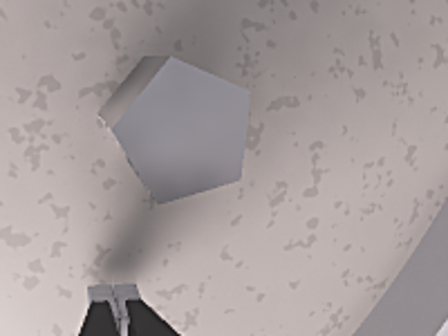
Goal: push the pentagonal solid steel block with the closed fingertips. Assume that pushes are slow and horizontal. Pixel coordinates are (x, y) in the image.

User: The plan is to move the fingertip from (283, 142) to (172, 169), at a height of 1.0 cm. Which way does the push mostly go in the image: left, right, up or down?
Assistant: left

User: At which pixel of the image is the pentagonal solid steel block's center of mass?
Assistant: (171, 124)

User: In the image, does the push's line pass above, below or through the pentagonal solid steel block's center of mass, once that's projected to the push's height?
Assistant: Below it

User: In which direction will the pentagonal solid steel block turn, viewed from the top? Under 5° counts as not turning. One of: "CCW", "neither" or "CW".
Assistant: CW
